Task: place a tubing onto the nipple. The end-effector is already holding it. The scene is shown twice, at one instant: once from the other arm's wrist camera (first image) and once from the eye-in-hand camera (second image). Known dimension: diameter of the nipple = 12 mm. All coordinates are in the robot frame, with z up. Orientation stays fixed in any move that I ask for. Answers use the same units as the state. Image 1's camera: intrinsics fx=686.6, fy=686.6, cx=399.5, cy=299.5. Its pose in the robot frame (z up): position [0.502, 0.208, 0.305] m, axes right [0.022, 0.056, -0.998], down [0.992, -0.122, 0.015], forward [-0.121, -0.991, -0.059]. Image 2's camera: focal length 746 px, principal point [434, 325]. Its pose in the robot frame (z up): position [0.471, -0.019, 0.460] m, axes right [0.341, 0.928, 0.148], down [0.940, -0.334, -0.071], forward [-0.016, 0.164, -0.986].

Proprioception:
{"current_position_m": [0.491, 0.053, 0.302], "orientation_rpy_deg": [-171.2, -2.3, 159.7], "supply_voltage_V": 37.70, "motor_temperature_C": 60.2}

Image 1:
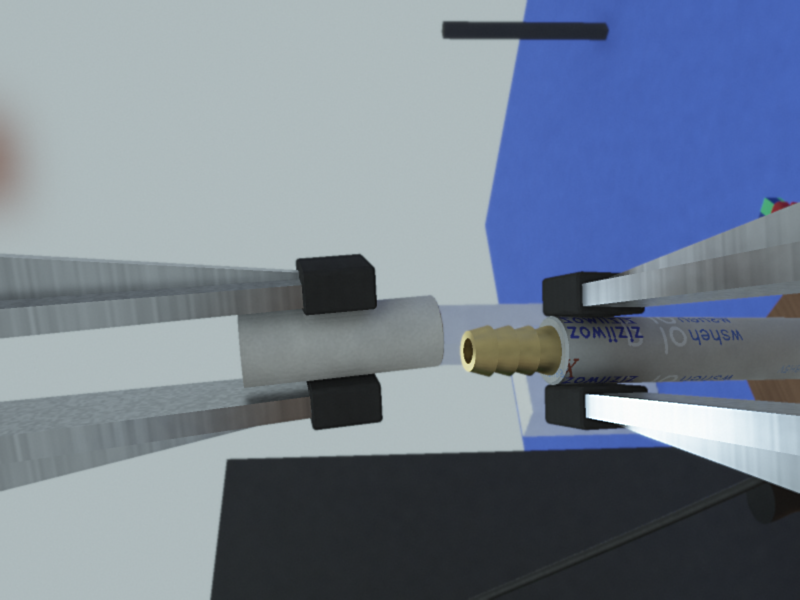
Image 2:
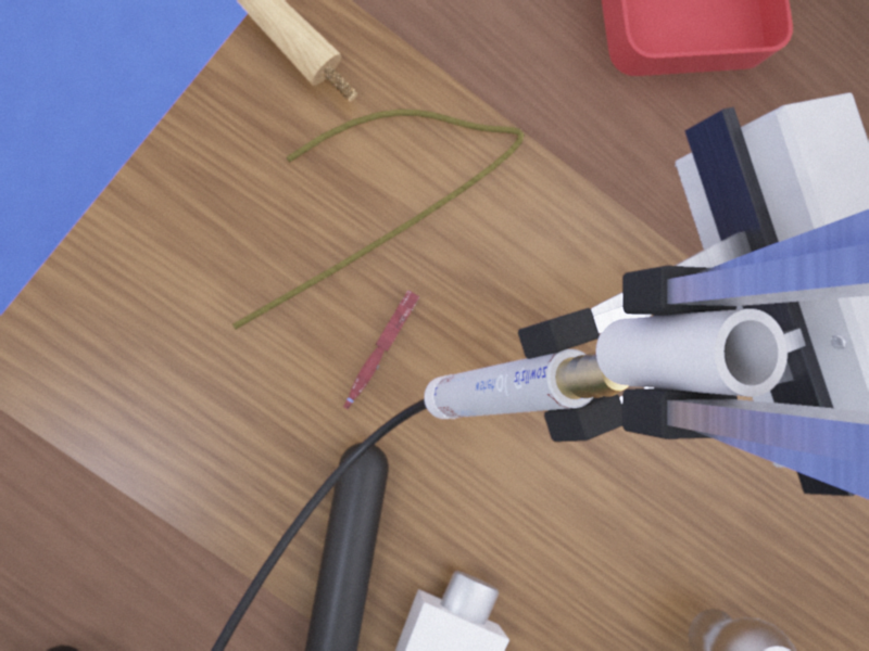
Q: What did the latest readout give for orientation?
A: [-171.2, -2.3, 159.7]
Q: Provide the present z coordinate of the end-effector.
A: 0.302
